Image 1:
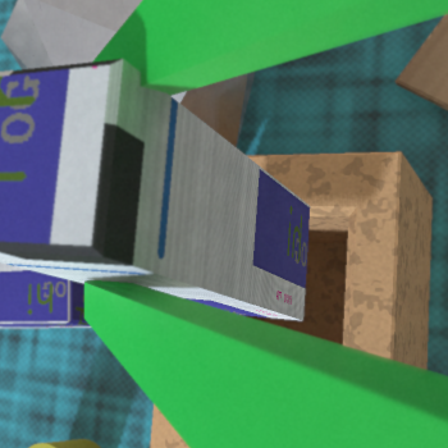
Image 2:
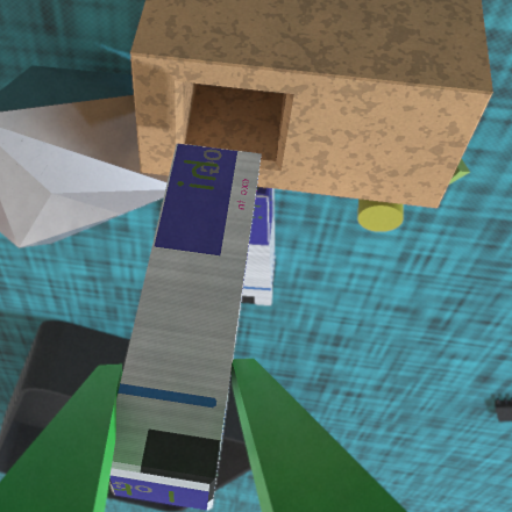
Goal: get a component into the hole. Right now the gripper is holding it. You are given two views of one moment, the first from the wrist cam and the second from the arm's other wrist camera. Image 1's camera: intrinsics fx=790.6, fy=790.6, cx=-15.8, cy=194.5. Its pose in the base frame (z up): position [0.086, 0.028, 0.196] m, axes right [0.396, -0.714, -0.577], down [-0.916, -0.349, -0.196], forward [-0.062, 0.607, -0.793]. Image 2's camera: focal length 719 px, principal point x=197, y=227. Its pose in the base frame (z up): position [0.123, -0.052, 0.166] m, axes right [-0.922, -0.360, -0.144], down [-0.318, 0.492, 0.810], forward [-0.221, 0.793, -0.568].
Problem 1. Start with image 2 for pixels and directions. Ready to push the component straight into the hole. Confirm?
Yes. It's lined up and straight, so push it straight in.
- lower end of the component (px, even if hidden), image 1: x=250, y=260
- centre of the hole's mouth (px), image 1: x=273, y=278
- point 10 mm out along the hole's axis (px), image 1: x=257, y=271
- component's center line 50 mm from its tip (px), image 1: x=125, y=203
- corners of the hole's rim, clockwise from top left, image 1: x=214, y=213, x=346, y=215, x=340, y=351, x=205, y=336
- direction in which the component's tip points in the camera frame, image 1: [0.58, 0.21, 0.79]
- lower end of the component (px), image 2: x=217, y=172
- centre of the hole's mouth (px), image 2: x=231, y=128
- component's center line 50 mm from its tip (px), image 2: x=182, y=367
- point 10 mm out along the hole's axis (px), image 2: x=226, y=159
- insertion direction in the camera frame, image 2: [0.14, -0.81, 0.57]
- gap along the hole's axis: 14.5 mm
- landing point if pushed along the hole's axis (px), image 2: x=225, y=127
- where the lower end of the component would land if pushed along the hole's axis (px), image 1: x=274, y=270
